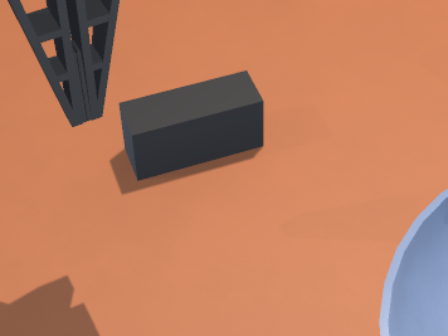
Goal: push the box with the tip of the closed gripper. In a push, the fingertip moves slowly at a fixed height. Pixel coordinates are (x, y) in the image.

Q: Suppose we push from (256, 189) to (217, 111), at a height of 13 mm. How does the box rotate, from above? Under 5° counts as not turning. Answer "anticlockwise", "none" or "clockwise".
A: anticlockwise
